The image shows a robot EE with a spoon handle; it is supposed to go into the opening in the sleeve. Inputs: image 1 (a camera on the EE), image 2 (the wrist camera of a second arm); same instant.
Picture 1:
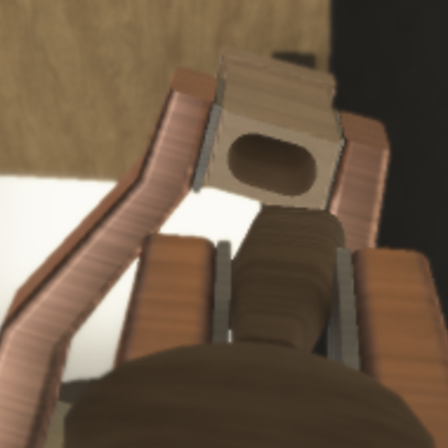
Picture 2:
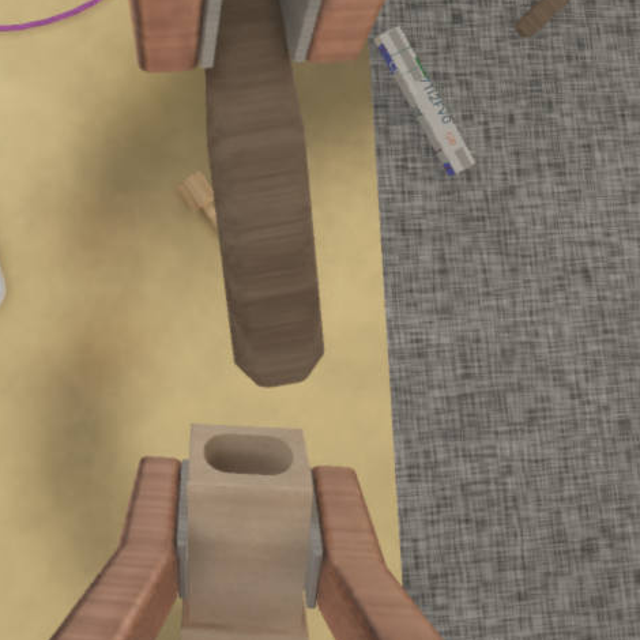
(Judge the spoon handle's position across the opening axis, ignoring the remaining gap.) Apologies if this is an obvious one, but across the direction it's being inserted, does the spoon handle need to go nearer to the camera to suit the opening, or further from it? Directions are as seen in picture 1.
nearer
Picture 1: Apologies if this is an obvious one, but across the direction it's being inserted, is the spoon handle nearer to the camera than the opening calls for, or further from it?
further
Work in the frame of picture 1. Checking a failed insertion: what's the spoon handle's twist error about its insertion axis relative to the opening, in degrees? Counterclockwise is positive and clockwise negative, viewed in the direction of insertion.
12°
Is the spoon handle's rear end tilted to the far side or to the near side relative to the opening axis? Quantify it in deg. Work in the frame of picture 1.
Near side, 12°
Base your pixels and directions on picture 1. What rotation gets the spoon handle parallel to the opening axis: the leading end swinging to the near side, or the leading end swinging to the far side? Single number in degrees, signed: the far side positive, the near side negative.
-12
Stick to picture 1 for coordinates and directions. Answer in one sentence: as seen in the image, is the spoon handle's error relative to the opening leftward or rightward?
Its error is rightward.
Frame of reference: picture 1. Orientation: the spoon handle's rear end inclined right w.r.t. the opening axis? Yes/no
No
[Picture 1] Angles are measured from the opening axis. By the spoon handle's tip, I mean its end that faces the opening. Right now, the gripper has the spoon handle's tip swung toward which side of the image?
Right
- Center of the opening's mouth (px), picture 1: [272, 164]
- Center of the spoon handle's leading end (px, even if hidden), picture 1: [298, 230]
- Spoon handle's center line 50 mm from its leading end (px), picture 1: [282, 294]
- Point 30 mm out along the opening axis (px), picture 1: [276, 227]
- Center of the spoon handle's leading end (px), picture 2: [281, 377]
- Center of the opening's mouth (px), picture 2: [248, 453]
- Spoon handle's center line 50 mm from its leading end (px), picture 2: [247, 63]
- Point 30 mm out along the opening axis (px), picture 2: [253, 311]
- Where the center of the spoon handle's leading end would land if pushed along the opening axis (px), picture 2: [275, 468]
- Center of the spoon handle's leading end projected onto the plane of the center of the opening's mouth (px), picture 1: [293, 189]
